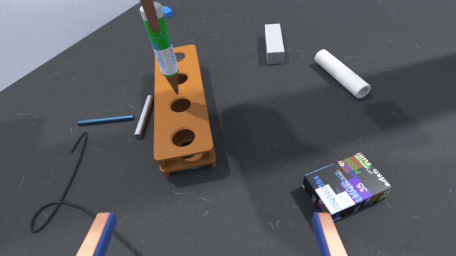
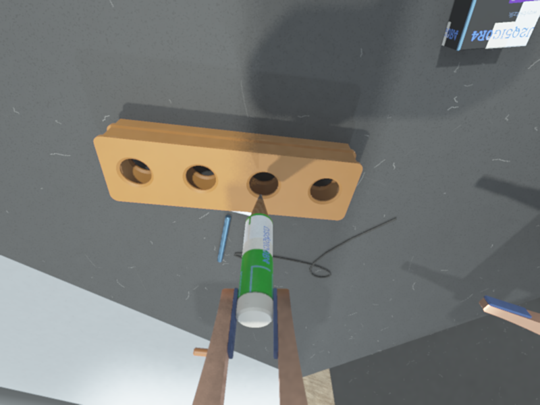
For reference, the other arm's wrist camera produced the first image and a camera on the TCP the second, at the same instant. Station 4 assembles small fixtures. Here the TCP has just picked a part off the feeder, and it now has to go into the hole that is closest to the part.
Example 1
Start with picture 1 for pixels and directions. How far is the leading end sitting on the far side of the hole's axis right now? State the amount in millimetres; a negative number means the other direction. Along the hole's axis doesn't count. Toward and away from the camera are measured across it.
2
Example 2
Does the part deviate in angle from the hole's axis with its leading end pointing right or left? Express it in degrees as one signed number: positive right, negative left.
0
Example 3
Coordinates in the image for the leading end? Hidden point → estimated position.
(177, 94)
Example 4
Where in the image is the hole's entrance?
(180, 104)
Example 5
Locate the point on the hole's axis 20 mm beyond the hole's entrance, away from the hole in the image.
(175, 89)
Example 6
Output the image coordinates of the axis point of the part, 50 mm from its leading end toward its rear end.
(163, 50)
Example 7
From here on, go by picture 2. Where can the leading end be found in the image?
(260, 195)
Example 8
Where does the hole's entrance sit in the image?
(263, 185)
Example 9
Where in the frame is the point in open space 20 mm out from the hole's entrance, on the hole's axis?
(263, 202)
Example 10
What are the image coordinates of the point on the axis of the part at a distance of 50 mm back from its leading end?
(257, 251)
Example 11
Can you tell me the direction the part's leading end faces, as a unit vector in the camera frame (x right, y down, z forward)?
[0.00, -0.63, 0.78]
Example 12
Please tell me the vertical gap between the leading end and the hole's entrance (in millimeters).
12 mm
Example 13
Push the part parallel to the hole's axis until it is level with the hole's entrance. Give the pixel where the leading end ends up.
(260, 185)
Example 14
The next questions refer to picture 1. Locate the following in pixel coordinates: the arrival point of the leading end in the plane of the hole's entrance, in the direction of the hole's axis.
(180, 102)
